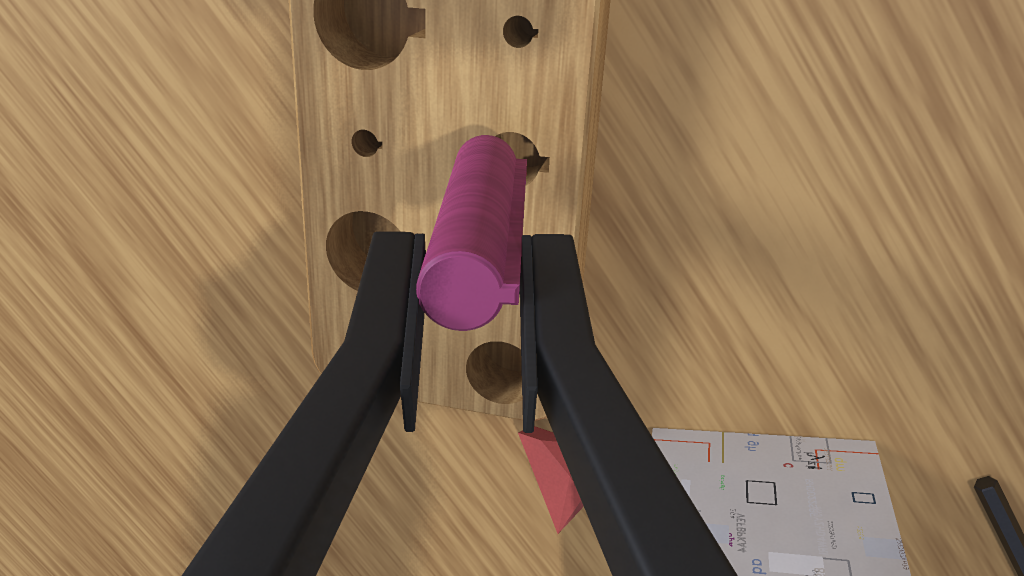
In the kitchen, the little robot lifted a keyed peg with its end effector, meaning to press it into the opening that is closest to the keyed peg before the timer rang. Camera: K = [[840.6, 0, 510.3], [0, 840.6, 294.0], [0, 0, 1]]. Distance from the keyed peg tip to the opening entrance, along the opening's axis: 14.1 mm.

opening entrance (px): (511, 160)
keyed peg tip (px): (486, 164)
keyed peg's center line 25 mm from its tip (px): (479, 199)
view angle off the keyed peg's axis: 17.7 deg
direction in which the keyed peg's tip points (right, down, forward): [0.04, -0.44, 0.90]
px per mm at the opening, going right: 3.8
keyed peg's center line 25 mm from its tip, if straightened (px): (456, 197)
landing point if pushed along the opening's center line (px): (500, 148)

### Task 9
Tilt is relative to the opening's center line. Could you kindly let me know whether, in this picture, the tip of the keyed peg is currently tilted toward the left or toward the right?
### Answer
The tip is tilted toward the left.

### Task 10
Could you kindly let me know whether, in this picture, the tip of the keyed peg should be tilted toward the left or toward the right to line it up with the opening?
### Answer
The tip should be tilted toward the right.

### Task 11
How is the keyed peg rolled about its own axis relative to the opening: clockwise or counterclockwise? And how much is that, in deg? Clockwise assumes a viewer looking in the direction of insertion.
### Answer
0.7 deg counterclockwise
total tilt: 11.1 deg
